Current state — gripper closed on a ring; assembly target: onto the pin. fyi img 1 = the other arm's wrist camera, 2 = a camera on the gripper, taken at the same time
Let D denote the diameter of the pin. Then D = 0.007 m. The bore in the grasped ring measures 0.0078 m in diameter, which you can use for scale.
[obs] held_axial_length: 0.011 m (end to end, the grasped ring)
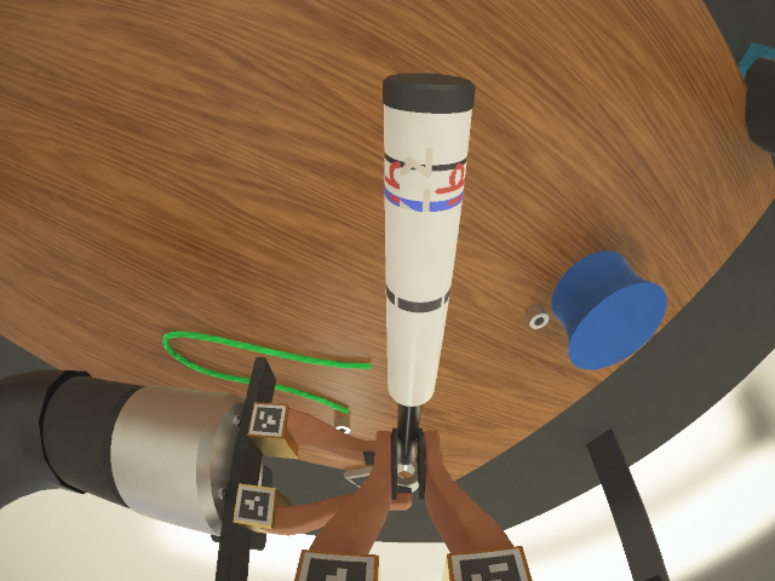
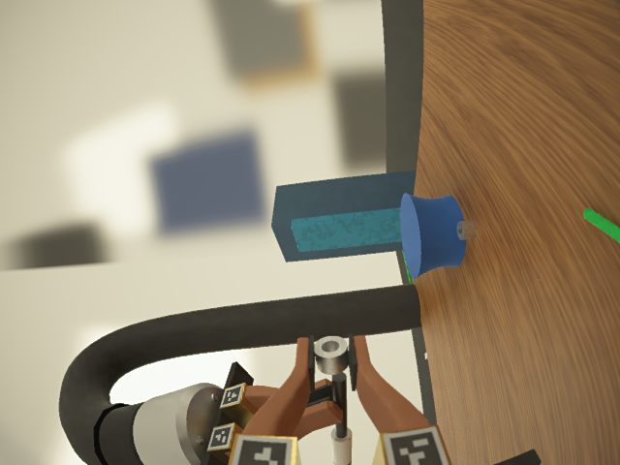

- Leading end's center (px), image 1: (405, 469)
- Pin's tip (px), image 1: (405, 457)
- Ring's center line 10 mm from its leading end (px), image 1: (404, 478)
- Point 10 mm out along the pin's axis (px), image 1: (404, 465)
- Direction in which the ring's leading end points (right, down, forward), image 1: [0.01, -0.78, -0.63]
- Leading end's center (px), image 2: (333, 363)
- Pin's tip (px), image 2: (339, 376)
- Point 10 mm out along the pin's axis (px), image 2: (338, 361)
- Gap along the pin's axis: 9.0 mm
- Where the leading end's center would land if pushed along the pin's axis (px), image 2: (333, 377)
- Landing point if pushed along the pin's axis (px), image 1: (405, 462)
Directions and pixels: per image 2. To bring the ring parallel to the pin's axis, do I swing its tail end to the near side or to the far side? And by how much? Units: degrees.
0°
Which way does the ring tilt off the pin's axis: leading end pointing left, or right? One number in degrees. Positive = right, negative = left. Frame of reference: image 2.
+3
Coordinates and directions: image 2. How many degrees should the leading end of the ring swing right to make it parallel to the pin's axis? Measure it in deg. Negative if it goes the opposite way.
-3
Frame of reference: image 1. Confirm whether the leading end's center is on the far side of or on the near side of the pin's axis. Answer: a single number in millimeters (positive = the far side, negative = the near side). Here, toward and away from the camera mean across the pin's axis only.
-2.5
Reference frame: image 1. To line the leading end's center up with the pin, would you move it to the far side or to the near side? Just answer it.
Far side
